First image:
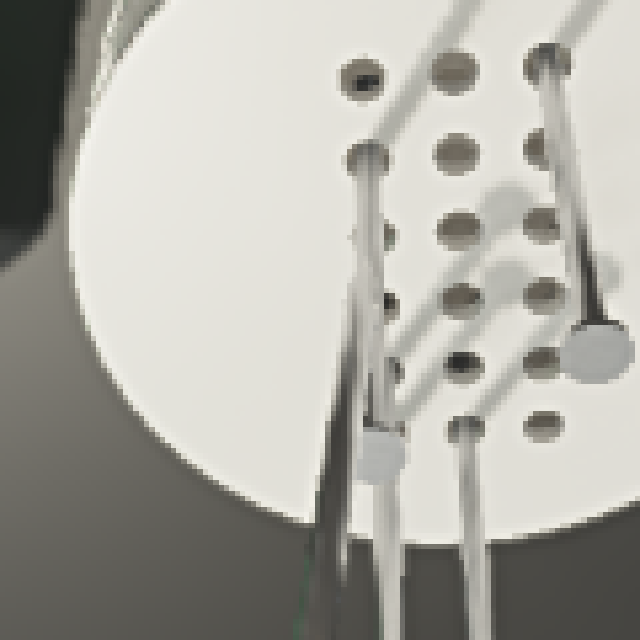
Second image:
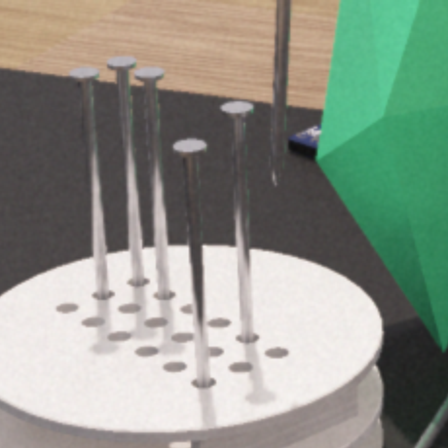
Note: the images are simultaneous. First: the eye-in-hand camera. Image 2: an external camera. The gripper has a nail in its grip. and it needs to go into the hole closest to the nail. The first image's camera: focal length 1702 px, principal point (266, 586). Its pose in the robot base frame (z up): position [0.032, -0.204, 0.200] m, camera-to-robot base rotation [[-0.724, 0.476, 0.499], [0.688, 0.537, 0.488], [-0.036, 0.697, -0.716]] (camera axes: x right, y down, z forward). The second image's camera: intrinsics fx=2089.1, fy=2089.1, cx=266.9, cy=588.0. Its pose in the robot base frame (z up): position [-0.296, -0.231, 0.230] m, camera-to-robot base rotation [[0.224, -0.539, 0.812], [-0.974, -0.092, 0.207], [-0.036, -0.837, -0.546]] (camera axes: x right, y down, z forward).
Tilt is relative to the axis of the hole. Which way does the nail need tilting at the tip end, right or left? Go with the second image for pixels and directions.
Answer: Right
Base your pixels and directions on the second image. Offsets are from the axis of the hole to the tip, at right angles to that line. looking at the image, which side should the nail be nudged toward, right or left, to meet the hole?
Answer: left
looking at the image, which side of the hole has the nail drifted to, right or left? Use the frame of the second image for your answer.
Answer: right
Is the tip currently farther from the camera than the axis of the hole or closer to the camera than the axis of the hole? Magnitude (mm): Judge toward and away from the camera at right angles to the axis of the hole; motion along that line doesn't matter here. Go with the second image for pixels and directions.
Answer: Closer, 2.0 mm
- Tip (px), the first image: (367, 261)
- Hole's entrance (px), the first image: (362, 80)
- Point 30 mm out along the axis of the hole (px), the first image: (363, 233)
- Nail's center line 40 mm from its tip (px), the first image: (325, 558)
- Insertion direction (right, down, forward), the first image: [0.04, -0.70, 0.72]
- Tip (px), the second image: (276, 185)
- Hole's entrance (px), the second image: (276, 352)
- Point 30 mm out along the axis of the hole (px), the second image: (271, 220)
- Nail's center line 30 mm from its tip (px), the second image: (282, 37)
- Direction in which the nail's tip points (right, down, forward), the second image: [-0.04, 0.86, 0.51]
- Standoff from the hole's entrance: 38.3 mm
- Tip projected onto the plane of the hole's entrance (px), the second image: (282, 356)
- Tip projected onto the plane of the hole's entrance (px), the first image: (364, 60)
